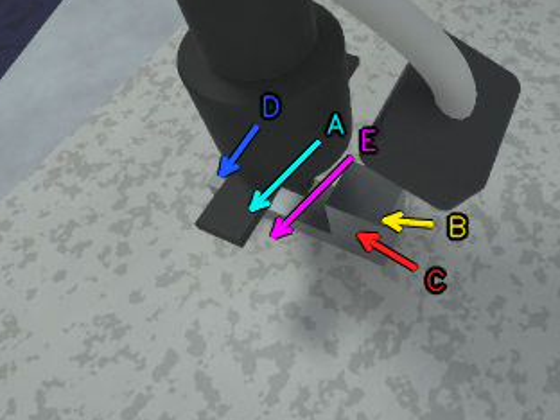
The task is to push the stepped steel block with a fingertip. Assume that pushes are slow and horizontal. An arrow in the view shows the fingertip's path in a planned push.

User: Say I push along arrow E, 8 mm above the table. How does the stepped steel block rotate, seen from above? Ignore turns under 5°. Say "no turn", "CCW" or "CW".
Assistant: CCW
